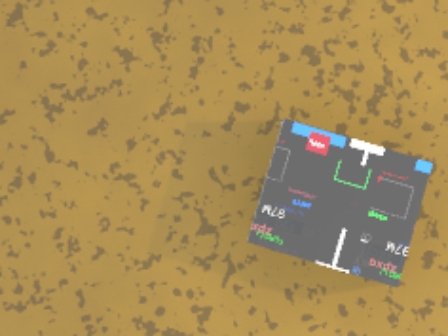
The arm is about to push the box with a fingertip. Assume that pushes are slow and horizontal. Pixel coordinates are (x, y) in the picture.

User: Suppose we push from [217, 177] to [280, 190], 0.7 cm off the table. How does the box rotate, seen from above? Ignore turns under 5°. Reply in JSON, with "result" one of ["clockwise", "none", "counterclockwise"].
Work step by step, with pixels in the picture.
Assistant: In the picture, it goes mostly right.
The center of mass is at [338, 201].
The push's line passes through the center of mass.
Pushing right, through the center of mass, slides it with almost no turn.
Answer: {"result": "none"}
